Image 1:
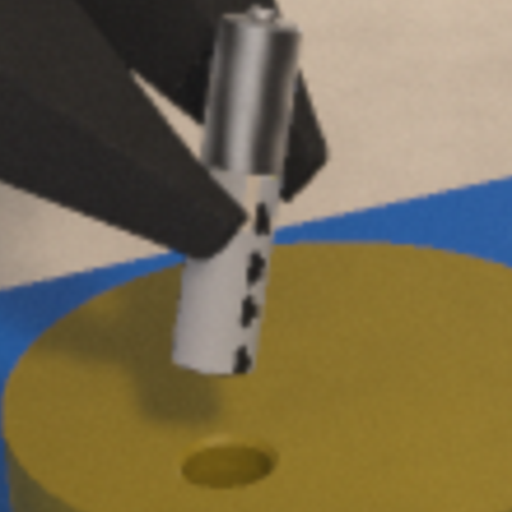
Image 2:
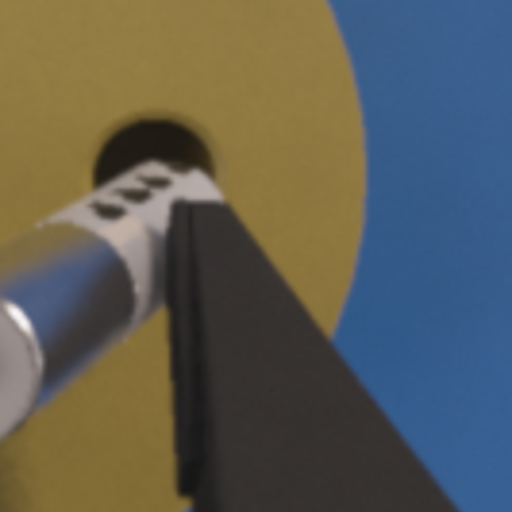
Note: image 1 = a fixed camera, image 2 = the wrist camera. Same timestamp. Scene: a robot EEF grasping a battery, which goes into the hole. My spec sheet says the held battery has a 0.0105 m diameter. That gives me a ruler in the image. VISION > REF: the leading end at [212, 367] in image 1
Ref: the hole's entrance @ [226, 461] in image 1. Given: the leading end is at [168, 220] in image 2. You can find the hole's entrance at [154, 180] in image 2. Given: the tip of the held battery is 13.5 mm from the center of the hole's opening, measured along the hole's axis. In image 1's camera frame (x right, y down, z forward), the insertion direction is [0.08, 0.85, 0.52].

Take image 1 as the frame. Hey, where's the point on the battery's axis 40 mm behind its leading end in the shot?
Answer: [256, 52]

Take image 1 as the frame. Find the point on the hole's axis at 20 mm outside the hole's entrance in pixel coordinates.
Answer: [216, 323]

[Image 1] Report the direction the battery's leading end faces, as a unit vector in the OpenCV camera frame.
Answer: [-0.13, 0.96, 0.23]

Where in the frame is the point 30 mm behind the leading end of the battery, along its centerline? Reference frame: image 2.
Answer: [41, 309]

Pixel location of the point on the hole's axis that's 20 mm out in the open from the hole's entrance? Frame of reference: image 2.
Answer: [176, 222]

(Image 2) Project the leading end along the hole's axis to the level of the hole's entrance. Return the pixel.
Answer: [154, 191]

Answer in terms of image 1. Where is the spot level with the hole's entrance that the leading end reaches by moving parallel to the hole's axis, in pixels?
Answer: [219, 458]

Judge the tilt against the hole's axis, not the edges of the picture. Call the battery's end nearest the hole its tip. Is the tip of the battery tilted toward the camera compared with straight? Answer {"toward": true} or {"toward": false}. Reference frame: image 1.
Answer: {"toward": true}

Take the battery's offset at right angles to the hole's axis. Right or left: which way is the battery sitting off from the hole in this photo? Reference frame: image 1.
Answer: left

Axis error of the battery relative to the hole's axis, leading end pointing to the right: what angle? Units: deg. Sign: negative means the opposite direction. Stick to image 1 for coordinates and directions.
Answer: -12

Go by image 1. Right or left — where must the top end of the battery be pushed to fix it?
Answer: It must be pushed to the left.

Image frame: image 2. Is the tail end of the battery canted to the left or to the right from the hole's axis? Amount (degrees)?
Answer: Left, 22 degrees

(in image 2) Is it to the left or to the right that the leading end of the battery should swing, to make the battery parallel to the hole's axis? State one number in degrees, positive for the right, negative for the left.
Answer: -22

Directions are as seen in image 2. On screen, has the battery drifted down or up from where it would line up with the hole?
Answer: Down

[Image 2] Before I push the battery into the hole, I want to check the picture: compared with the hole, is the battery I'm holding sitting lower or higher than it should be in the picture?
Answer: lower
